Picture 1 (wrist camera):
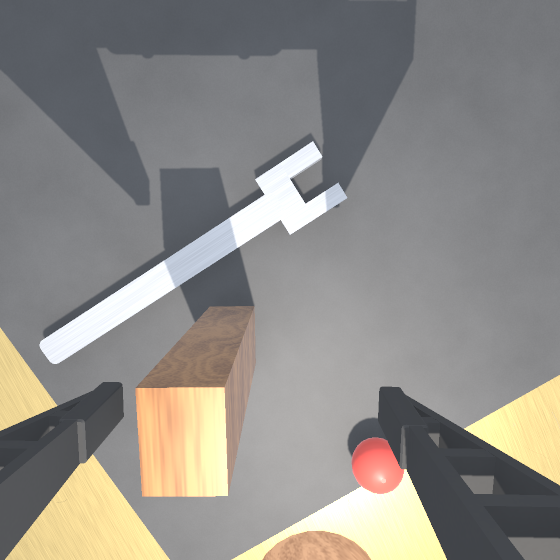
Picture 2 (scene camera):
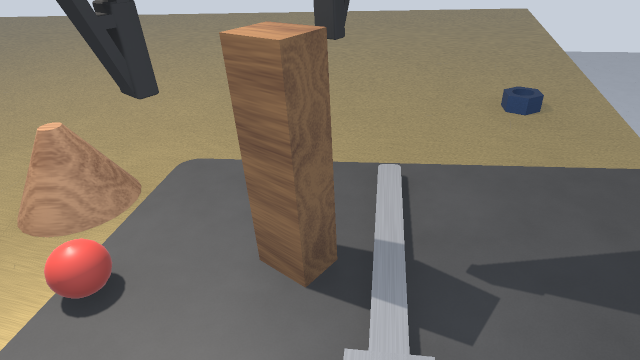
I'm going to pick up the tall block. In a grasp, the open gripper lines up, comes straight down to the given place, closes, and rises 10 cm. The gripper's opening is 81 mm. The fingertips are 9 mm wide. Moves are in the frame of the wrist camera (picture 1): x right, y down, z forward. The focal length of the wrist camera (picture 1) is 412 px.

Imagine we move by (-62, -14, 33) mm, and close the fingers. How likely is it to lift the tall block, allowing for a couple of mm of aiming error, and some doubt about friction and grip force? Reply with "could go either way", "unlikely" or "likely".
unlikely

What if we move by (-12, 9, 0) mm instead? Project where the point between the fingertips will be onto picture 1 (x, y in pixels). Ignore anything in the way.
(211, 429)

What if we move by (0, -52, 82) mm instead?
(262, 254)
